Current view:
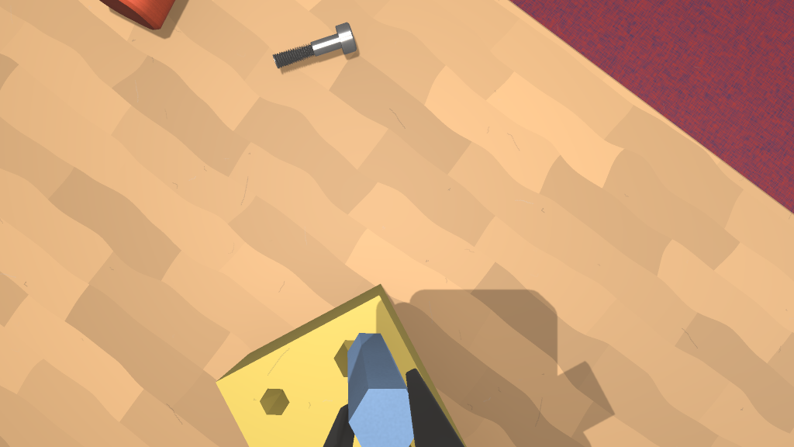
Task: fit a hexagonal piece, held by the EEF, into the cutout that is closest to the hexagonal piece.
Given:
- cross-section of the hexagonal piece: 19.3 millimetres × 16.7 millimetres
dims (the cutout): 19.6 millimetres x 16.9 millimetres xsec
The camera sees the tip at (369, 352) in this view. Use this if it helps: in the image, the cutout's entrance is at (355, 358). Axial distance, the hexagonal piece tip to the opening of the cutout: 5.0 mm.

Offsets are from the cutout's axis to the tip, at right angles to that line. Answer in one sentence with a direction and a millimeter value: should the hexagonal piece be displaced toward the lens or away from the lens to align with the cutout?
It should be displaced 5.8 mm away from the lens.
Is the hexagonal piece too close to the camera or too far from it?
Too close
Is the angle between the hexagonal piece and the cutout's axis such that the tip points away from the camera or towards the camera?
Away
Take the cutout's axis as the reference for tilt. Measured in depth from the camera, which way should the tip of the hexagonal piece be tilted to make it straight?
Toward the camera
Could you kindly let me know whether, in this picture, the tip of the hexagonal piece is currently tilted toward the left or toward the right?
The tip is tilted toward the left.
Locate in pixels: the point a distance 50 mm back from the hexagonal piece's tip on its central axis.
(377, 387)
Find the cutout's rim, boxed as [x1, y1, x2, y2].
[334, 340, 375, 377]
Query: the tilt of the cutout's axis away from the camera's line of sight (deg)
17°
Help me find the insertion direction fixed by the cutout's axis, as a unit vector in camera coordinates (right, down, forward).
[-0.01, 0.01, 1.00]
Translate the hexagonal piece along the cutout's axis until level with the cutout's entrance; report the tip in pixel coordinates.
(369, 349)
